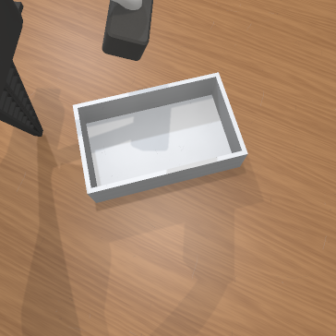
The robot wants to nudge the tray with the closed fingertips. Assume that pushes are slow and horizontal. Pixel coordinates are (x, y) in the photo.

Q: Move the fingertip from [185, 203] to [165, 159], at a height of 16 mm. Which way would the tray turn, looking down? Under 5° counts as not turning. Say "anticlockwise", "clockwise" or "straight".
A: straight
